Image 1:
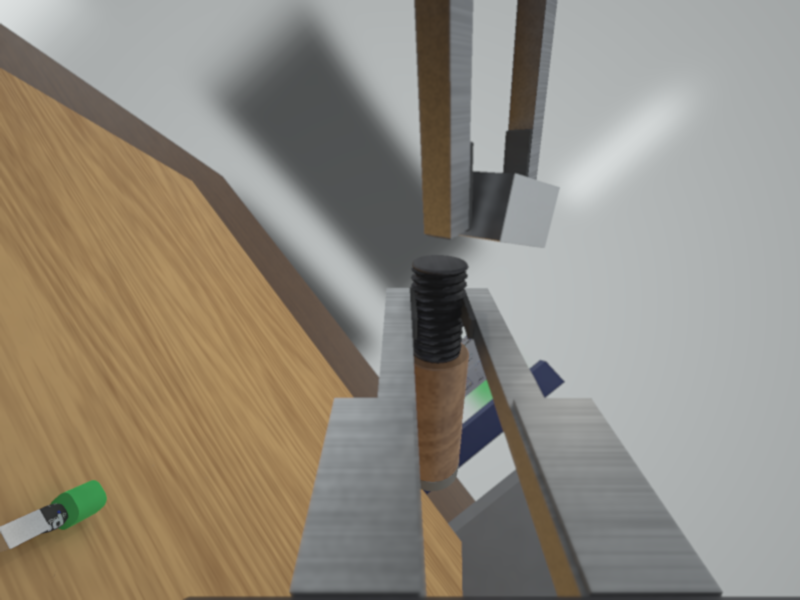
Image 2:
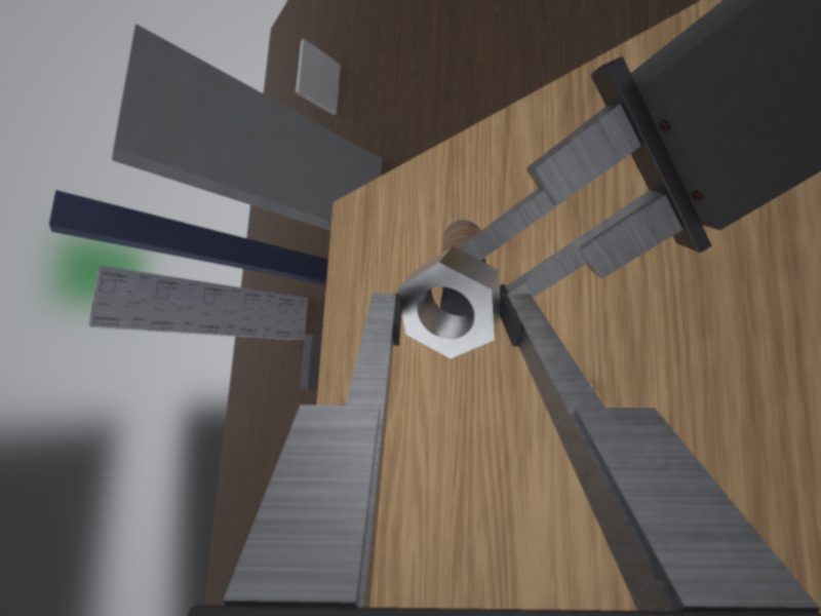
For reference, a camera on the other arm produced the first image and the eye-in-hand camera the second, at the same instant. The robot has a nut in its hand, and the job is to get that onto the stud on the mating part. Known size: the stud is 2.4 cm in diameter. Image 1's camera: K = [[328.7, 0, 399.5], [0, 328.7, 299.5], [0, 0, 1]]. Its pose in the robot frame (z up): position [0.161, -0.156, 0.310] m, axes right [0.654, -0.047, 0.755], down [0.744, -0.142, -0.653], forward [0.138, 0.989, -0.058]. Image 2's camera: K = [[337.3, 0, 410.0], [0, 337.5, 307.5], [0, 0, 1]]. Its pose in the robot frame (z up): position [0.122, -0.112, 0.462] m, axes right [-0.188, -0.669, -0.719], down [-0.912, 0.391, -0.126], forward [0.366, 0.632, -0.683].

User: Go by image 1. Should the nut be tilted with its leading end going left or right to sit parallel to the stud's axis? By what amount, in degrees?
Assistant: Right, 7°
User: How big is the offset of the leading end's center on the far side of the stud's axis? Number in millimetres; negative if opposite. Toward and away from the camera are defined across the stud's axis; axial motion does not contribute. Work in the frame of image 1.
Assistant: -4.2
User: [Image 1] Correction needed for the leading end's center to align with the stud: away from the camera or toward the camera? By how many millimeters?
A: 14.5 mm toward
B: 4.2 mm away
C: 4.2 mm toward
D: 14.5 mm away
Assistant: B
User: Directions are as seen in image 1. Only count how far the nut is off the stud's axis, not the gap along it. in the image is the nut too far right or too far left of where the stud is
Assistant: too far right
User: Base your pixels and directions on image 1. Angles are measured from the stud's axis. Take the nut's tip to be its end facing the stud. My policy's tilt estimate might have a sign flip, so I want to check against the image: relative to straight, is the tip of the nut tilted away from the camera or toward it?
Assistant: The tip is tilted toward the camera.
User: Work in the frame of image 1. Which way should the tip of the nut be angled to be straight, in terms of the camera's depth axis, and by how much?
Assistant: Away from the camera, 11°
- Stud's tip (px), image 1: (439, 262)
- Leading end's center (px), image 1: (482, 238)
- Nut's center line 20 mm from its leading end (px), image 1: (493, 183)
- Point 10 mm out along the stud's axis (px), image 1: (441, 238)
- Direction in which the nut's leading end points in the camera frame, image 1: [-0.15, 0.96, 0.23]
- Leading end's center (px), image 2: (457, 292)
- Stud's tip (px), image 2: (463, 310)
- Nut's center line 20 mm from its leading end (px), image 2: (445, 313)
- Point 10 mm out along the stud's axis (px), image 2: (463, 321)
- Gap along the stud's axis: 11.6 mm
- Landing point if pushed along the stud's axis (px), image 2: (457, 282)
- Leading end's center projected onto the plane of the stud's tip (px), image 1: (479, 267)
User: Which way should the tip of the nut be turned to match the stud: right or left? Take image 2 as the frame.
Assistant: Left
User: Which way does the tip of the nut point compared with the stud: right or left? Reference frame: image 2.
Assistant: Right
